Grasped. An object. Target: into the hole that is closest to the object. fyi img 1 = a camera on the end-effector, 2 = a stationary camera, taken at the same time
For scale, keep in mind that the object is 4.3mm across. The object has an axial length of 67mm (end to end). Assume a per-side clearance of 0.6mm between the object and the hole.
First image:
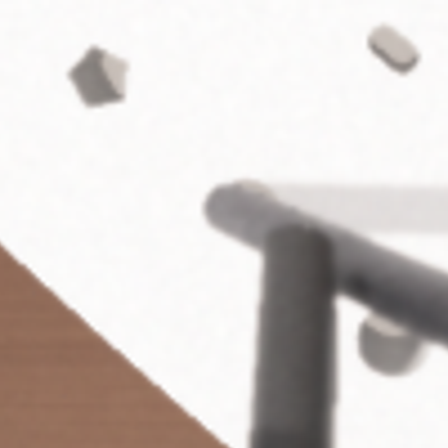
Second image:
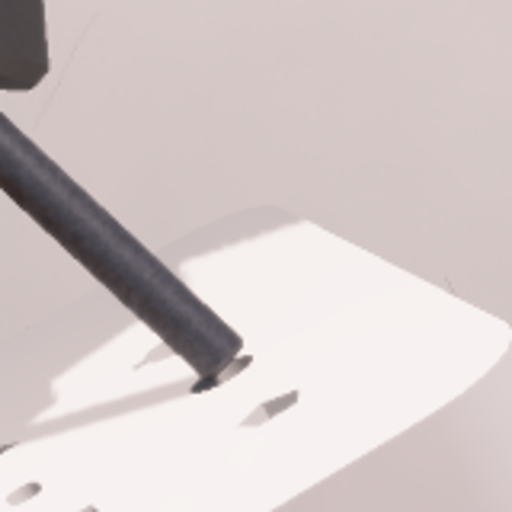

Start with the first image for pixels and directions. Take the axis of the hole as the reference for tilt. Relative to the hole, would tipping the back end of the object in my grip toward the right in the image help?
No

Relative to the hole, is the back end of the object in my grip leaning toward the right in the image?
Yes

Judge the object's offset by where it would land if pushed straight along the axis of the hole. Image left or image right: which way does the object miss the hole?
Image left

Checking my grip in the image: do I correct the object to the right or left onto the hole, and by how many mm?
Right, 1.5 mm

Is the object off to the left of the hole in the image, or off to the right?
It's off to the left.
